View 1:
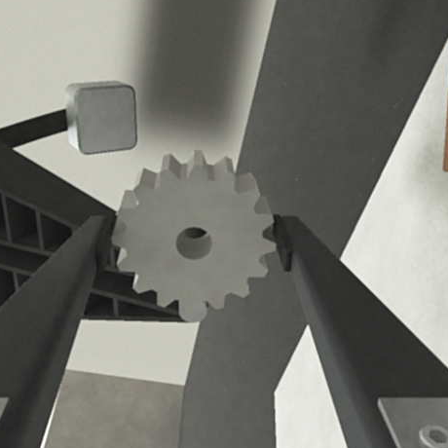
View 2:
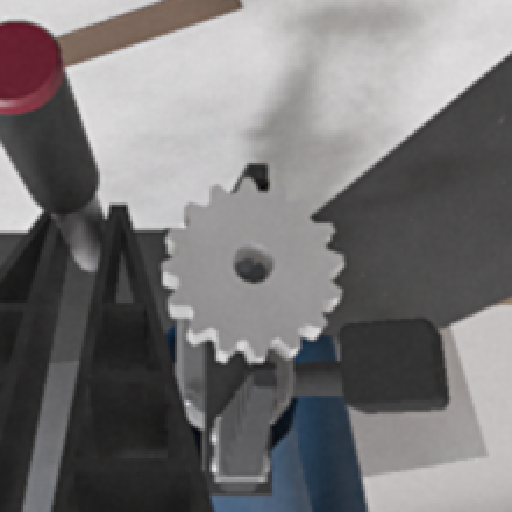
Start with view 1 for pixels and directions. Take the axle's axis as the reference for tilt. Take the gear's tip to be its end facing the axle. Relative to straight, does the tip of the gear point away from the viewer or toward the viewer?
toward

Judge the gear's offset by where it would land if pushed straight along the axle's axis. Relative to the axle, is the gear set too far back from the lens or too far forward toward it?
Too far forward toward the lens, 35 mm.

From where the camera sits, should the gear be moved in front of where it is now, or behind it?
behind

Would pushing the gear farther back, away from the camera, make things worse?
No
